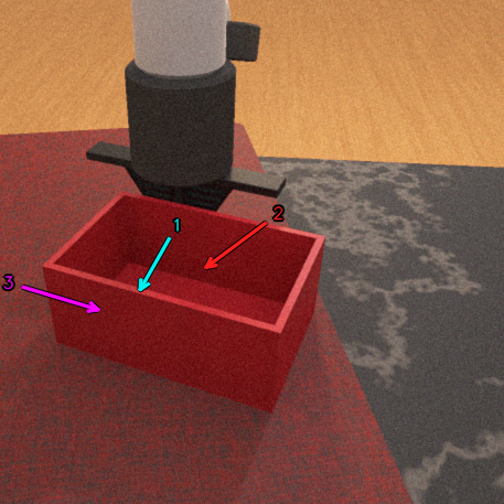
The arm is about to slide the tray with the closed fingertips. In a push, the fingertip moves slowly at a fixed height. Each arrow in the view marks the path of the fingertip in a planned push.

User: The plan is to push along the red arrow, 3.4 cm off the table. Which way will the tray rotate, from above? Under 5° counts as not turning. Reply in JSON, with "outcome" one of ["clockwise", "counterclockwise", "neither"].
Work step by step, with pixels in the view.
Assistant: The push goes from (265, 223) to (206, 267).
In the view, it goes mostly left.
The center of mass is at (188, 298). Projected to the push's height, it's at (188, 282).
The push's line passes through the center of mass.
Pushing left, through the center of mass, slides it with almost no turn.
Answer: {"outcome": "neither"}
